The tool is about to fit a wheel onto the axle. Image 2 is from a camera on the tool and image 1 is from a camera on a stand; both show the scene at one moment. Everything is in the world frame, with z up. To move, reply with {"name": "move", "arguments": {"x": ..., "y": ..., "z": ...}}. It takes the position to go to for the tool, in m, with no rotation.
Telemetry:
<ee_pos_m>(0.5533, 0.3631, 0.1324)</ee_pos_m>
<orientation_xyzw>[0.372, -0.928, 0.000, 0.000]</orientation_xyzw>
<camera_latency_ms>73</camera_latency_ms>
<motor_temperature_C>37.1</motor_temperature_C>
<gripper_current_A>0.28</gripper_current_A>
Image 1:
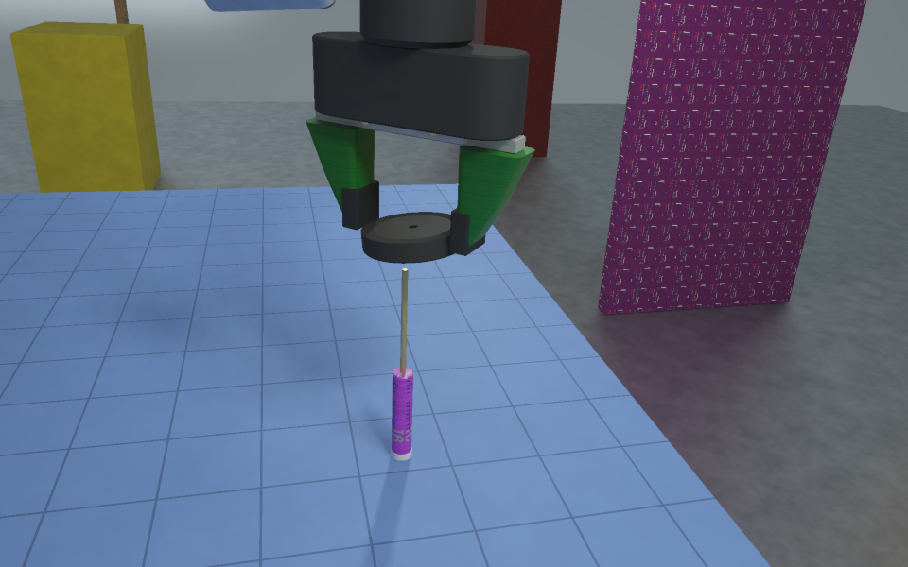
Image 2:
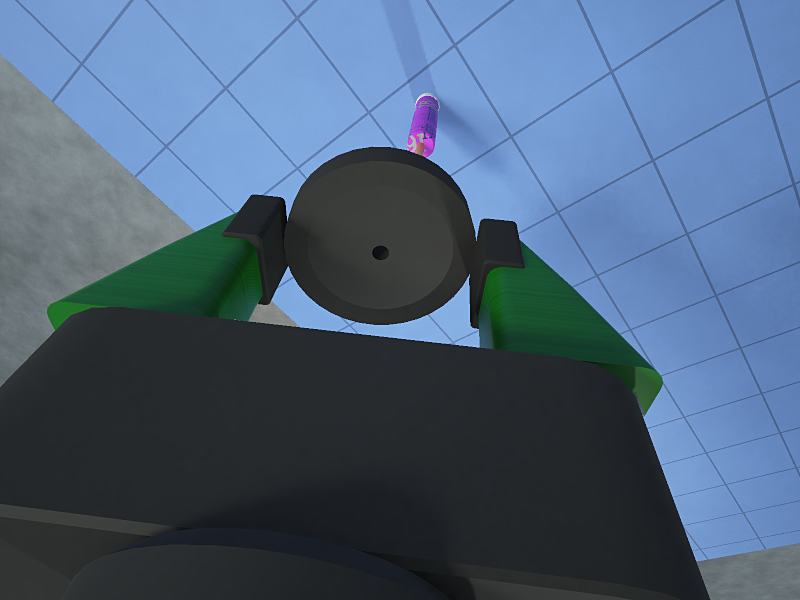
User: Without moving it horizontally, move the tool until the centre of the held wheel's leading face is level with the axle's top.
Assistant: {"name": "move", "arguments": {"x": 0.5533, "y": 0.3631, "z": 0.1178}}
